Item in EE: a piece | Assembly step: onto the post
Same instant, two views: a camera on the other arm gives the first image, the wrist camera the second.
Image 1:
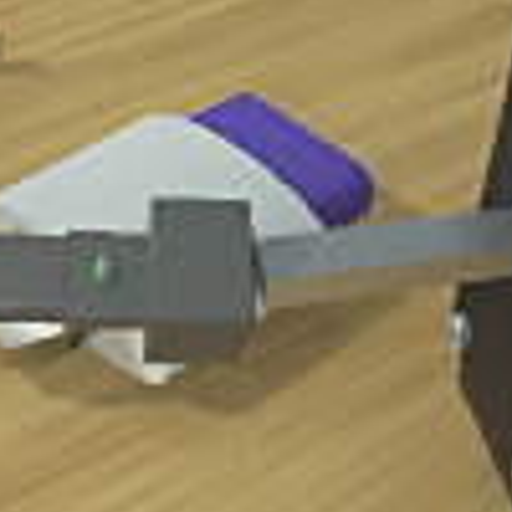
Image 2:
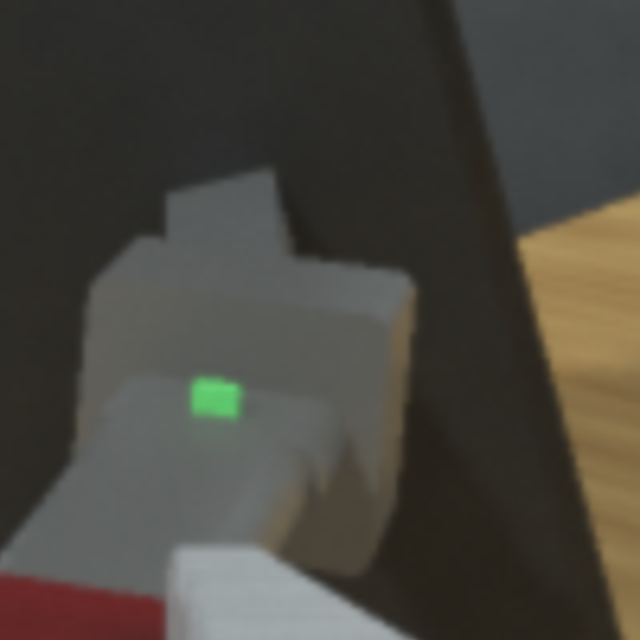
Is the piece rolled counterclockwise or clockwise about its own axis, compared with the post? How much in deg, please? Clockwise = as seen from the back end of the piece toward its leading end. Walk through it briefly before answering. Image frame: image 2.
Across its leading end, its midline runs from [119, 353] to [405, 396]
Matched to the post, that would run from [123, 404] to [401, 344]
So it's rolled about 20° clockwise
=> Clockwise, 20 deg

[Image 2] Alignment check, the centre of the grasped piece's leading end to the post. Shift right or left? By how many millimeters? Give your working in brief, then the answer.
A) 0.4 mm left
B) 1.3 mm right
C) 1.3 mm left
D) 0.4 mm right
Leading end at [261, 374], post at [236, 372]
Gap along the axis ≈ 1.8 mm
Pushed straight on, it lands at [260, 366]
Its miss has a component of 23.8 px right
Scale that way ≈ 18.59 px/mm
Offset = 23.8 / 18.59 = 1.3 mm
=> C

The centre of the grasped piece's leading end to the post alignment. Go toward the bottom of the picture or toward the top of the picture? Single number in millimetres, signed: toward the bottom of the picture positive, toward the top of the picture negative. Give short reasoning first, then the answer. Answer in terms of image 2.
Leading end at [261, 374], post at [236, 372]
Gap along the axis ≈ 1.8 mm
Pushed straight on, it lands at [260, 366]
Its miss has a component of 6.0 px toward the top of the picture
Scale that way ≈ 18.57 px/mm
Offset = 6.0 / 18.57 = 0.3 mm
=> +0.3

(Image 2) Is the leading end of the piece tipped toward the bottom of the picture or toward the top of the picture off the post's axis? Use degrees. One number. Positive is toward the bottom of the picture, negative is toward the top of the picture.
+1

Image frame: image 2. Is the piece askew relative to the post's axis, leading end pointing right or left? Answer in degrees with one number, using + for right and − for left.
+10
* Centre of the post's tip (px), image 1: [258, 273]
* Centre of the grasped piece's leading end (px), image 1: [245, 283]
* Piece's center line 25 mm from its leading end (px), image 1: [26, 278]
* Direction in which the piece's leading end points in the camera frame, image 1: [1.00, 0.02, 0.06]
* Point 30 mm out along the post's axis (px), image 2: [246, 534]
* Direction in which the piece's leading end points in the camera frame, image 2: [0.22, 0.02, 0.98]
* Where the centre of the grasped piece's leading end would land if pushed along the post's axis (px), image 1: [260, 281]

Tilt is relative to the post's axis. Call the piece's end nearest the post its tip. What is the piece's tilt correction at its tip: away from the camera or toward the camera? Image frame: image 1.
The tip needs 4° away from the camera.

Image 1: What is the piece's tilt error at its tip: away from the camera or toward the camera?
The tip is off by 4° toward the camera.

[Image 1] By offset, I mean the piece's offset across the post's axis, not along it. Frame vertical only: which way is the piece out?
Toward the bottom

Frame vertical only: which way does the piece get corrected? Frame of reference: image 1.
Toward the top
